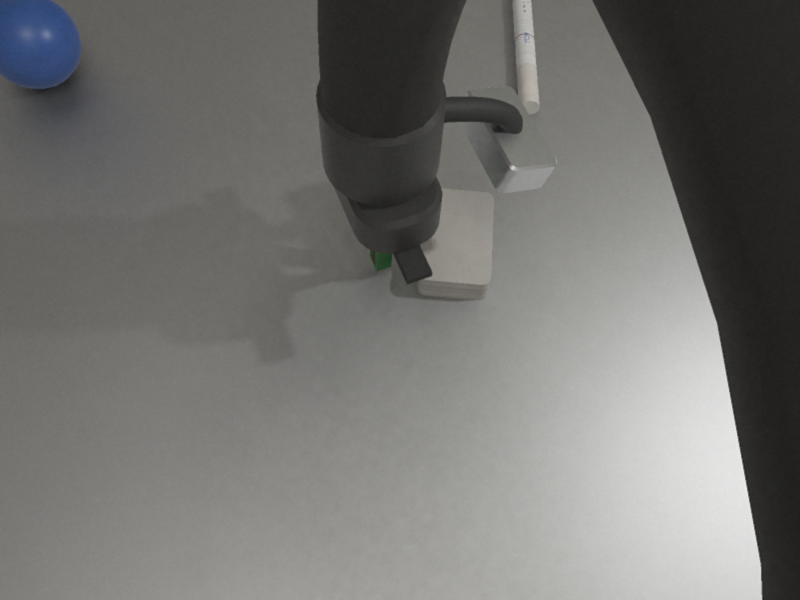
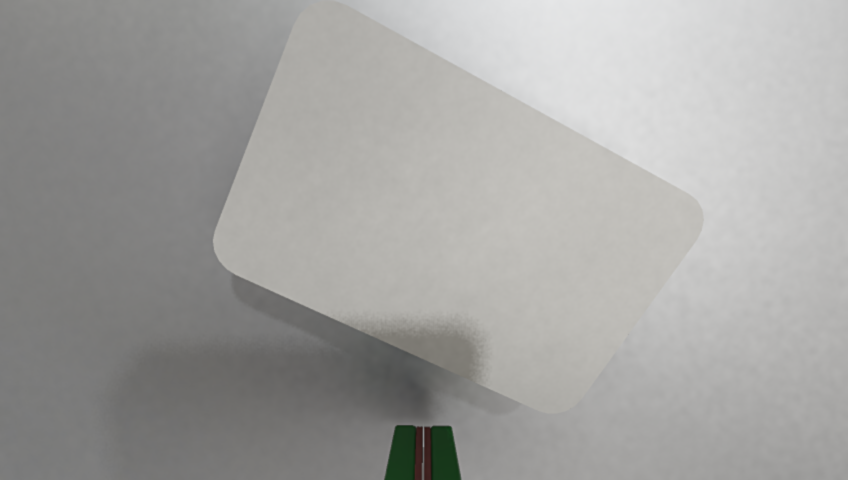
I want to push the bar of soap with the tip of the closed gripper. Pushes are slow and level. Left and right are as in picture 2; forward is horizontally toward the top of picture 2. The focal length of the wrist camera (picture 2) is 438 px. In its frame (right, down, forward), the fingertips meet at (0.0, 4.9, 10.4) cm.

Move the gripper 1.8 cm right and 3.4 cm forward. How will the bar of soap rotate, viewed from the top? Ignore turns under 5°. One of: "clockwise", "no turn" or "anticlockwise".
anticlockwise

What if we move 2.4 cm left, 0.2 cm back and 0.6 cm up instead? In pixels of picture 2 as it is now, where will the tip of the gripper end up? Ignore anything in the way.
(318, 471)
